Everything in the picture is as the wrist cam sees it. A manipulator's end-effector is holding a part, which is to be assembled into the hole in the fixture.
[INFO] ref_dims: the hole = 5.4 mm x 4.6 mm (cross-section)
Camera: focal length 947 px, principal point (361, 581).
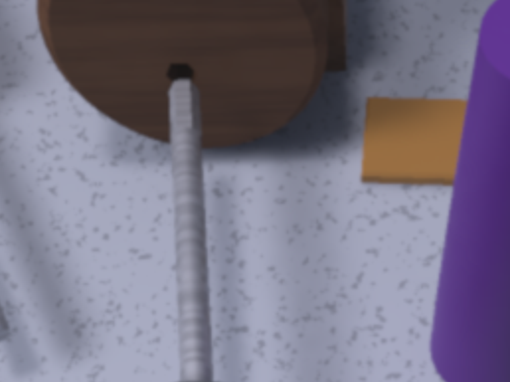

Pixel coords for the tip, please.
(184, 89)
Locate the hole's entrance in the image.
(181, 74)
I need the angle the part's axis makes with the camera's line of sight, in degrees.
44 degrees
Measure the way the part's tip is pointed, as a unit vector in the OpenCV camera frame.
[-0.09, -0.95, 0.31]
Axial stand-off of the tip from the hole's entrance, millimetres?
3.1 mm
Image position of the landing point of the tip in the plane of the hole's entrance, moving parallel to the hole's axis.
(185, 74)
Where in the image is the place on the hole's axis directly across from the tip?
(180, 89)
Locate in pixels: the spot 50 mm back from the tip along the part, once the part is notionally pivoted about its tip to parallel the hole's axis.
(164, 359)
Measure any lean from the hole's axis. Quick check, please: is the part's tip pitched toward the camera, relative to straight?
No
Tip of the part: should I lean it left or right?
Right.
